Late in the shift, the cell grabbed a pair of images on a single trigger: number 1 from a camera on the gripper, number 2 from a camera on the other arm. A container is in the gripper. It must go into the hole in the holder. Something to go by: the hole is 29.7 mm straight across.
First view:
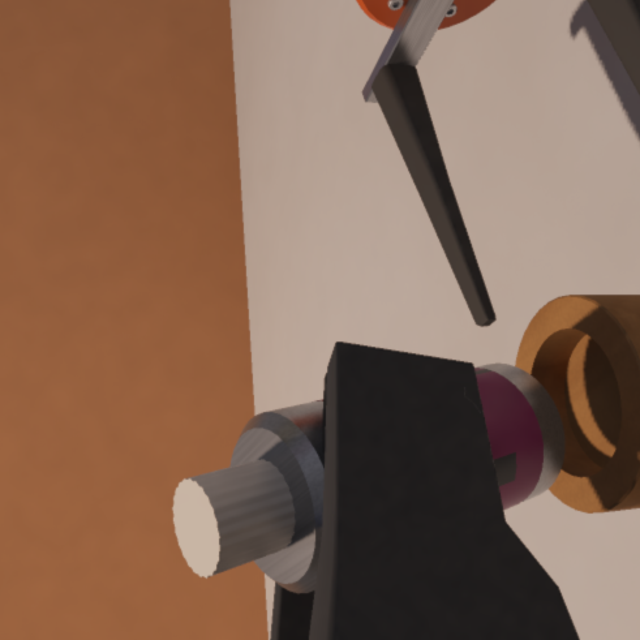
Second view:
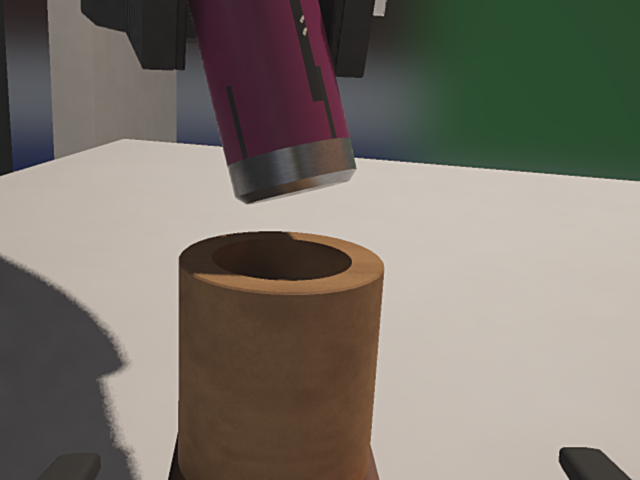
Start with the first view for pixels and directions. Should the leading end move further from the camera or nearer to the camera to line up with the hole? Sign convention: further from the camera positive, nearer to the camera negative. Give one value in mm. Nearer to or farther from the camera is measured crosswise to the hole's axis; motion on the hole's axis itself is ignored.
-1.4

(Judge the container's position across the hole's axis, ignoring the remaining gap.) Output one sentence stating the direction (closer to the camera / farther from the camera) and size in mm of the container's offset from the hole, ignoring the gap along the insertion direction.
The container is 1.4 mm farther from the camera.

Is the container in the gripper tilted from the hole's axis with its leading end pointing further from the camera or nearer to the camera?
Further

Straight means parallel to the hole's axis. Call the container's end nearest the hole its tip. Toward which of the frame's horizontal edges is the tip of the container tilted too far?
Toward the top edge

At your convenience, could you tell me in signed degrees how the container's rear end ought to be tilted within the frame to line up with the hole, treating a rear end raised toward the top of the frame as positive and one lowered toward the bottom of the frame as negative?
+8°
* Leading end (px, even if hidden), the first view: [512, 428]
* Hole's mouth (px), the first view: [571, 401]
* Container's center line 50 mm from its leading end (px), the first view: [309, 491]
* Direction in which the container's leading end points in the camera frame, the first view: [0.77, -0.07, 0.63]
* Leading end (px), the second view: [298, 192]
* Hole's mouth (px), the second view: [282, 257]
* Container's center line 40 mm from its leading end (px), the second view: [254, 7]
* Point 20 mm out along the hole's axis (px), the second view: [286, 164]
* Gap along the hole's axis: 13.4 mm
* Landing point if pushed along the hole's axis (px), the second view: [295, 253]
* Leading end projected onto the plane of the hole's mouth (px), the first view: [569, 424]

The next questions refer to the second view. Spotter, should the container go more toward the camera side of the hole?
Yes
